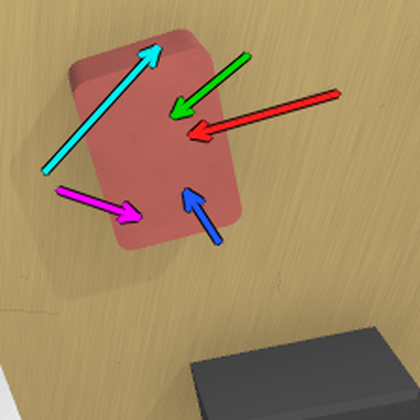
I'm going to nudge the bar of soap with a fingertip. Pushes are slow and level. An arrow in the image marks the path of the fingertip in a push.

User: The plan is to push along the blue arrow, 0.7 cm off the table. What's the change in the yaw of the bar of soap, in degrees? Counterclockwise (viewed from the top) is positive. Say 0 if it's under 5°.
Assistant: 0
